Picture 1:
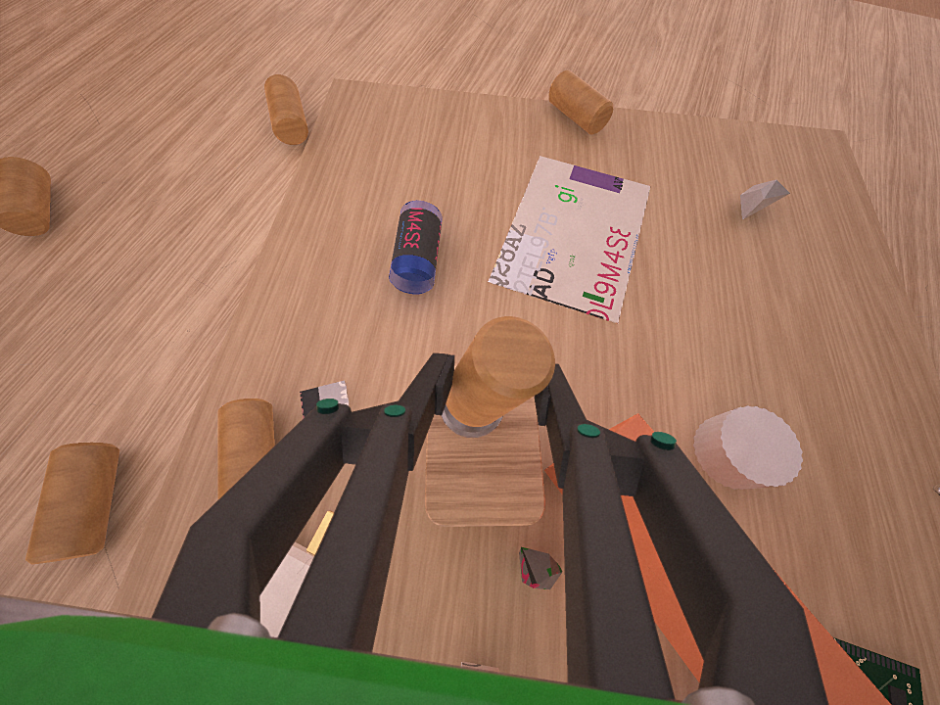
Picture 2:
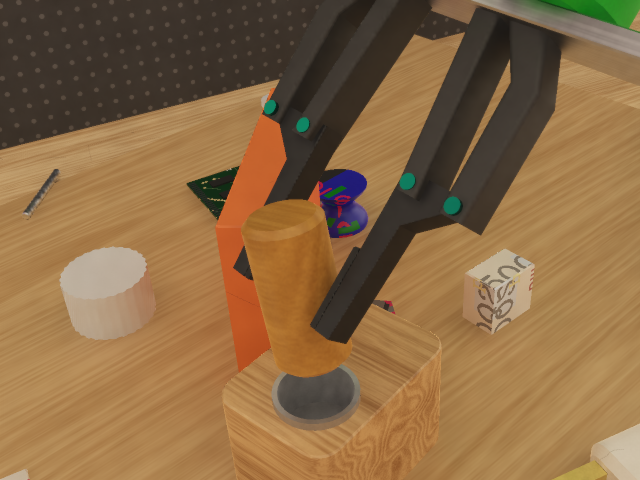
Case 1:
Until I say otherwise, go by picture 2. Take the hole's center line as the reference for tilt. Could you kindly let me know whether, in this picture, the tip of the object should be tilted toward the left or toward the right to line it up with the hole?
The tip should be tilted toward the left.
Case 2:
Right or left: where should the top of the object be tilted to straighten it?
right
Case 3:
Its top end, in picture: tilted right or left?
left
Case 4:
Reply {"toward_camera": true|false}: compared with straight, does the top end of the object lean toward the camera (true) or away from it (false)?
{"toward_camera": false}
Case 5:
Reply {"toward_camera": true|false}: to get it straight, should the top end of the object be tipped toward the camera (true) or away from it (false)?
{"toward_camera": true}
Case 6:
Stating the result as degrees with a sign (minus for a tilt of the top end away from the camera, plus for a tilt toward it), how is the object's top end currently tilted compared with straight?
-10°
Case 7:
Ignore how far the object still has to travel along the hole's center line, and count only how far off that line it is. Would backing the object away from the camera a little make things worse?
Yes
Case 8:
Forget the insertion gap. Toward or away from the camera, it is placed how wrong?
Too far away from the camera
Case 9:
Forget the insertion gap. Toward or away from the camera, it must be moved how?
Toward the camera
